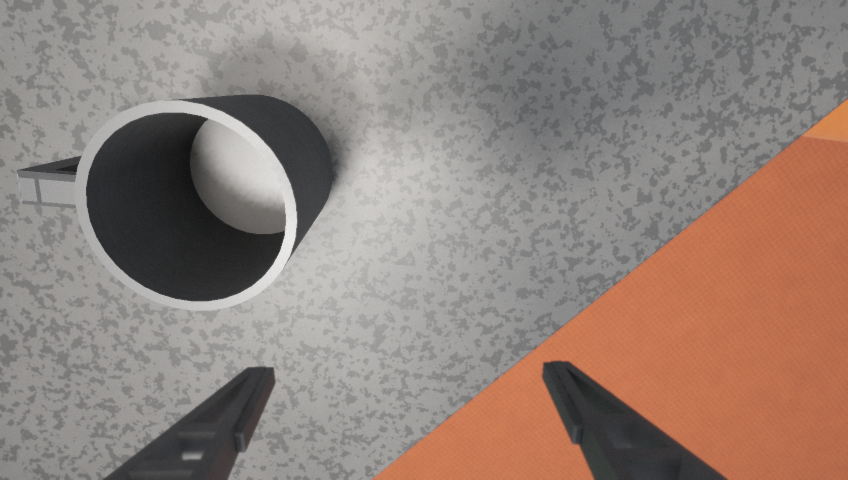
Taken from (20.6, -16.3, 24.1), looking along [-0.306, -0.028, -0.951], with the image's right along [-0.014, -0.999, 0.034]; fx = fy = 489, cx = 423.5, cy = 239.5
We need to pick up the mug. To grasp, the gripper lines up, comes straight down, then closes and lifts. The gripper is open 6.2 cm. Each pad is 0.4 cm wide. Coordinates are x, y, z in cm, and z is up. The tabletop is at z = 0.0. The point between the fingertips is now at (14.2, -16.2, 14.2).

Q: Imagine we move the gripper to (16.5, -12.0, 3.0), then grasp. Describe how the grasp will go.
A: It's held firmly, and lifts cleanly.

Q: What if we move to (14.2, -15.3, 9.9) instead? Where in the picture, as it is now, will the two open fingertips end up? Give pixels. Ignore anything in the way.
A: (281, 296) and (477, 293)

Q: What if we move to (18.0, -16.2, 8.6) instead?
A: (307, 171) and (502, 169)

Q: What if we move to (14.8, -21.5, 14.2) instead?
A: (502, 346) and (766, 342)

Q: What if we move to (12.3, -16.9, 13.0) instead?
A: (320, 411) and (550, 406)
